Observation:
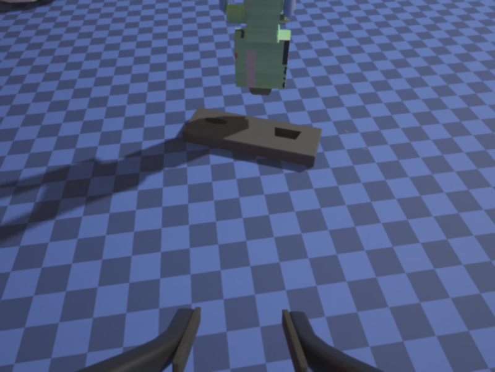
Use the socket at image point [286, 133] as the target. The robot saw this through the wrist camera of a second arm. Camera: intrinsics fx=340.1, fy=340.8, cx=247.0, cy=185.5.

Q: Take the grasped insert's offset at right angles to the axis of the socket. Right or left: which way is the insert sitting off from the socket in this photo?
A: left
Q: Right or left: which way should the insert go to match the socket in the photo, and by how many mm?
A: Right, 16 mm
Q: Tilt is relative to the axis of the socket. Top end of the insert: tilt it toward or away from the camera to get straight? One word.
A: away
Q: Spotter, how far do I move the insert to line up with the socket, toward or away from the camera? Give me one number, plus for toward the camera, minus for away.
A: +19 mm
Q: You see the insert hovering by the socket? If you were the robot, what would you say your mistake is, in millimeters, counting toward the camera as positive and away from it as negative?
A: -19 mm
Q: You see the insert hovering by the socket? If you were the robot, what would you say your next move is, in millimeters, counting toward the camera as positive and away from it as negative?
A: +19 mm
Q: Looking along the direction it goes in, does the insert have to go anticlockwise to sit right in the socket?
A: No
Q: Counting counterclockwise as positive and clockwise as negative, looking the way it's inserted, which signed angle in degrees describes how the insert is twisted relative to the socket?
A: 12°
